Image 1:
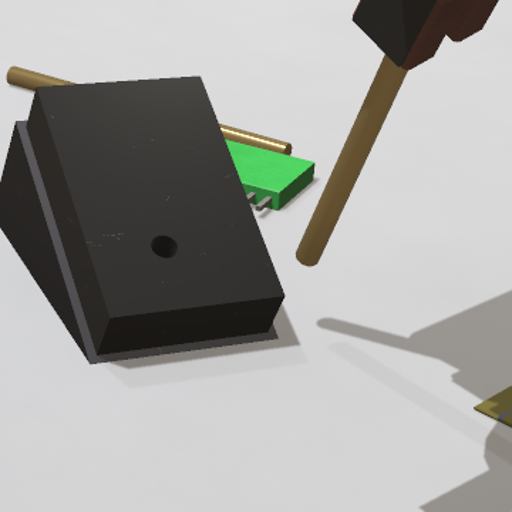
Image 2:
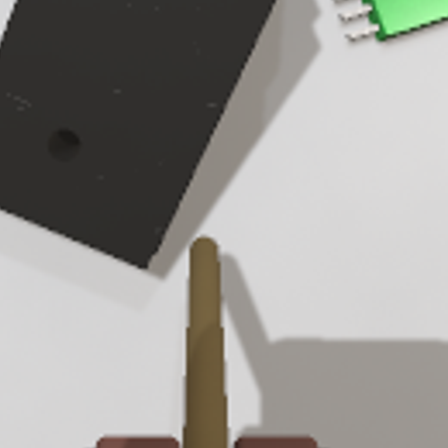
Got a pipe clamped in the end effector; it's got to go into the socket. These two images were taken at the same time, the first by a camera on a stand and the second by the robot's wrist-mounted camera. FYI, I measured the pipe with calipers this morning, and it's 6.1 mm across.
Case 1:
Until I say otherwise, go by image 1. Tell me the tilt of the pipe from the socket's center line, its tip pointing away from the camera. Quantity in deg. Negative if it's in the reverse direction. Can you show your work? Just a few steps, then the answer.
If it were straight, the pipe would be seen about 40° from end-on
It's seen about 41° from end-on
Its back end leans 41 - 40 = 1° farther from the camera, so its tip points closer to the camera
Answer: -1
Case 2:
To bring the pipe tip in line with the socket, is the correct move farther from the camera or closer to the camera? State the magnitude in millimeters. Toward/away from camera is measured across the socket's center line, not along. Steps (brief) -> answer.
Image 1: tip at (307, 256), socket at (164, 246)
Image 2: tip at (204, 250), socket at (64, 145)
Let g be the gap along the axis, d the offset away from image 1's camera, and s the offset to the right in image 1
s ≈ 32.9 mm
In image 1 it looks 9.9 mm out along the axis: 0.63 g + 0.78 d - 0.05 s = 9.9
In image 2 it looks 4.3 mm out along the axis: 0.29 g - 0.83 d + 0.47 s = 4.3
Solving: g = 1.2 mm, d = 13.9 mm
Answer: closer, 13.9 mm
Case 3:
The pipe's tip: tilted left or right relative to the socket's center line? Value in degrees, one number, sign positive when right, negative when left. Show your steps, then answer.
Tip at (307, 256)
50 mm back along its center line: (368, 124)
If it were straight, that would be at (369, 126)
The difference has a component of 1.9 px left
At about 4.42 px/mm, that's 1.9 / 4.42 = 0.4 mm
Its back end leans asin(0.4 / 50) = 0° that way
Answer: 0
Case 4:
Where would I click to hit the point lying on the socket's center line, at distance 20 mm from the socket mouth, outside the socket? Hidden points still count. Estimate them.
(183, 195)
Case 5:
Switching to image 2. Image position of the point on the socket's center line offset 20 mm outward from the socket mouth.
(47, 173)
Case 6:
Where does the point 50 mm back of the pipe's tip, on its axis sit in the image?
(205, 362)
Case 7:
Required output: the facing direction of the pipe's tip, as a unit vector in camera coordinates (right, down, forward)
[-0.01, -0.33, 0.94]
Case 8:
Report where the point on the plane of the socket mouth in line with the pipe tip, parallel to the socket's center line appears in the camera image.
(204, 248)
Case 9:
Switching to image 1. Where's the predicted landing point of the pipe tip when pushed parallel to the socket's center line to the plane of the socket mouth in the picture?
(306, 259)
